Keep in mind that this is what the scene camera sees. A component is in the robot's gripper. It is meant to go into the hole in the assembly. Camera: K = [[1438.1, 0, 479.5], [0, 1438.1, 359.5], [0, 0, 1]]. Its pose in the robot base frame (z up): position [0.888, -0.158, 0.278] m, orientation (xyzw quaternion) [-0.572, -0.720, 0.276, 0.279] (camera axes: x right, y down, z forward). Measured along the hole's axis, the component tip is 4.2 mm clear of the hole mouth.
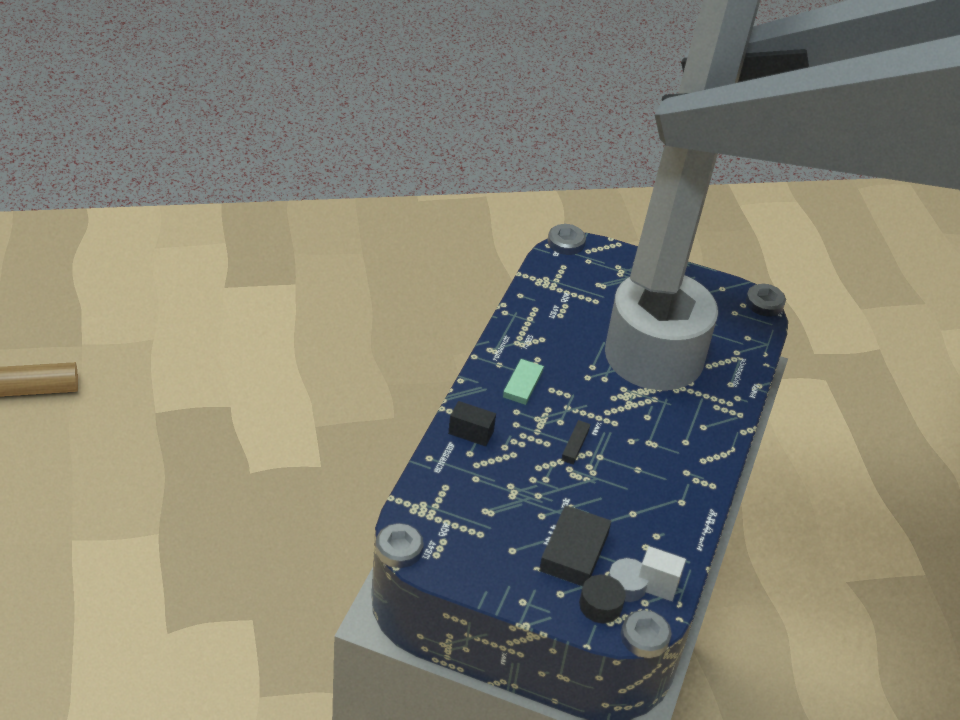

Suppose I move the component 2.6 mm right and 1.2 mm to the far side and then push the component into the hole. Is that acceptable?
No. Tilt the component's upper end 2° left and 22° to the near side, pivoting on its lower end. Then make that move, and push it straight in.
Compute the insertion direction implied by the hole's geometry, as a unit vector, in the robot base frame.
[0.00, 0.00, -1.00]
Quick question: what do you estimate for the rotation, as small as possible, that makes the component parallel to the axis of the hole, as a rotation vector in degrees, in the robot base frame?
[3, 22, 0]
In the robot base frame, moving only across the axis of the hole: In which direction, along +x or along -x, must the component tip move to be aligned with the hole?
-x
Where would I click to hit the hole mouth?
(667, 302)
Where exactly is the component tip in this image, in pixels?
(654, 284)
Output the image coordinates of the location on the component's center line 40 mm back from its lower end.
(720, 42)
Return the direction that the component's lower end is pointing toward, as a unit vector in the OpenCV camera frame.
[-0.20, 0.90, 0.38]
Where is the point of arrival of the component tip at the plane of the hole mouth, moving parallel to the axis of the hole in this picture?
(650, 303)
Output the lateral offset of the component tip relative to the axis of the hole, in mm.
2.8 mm
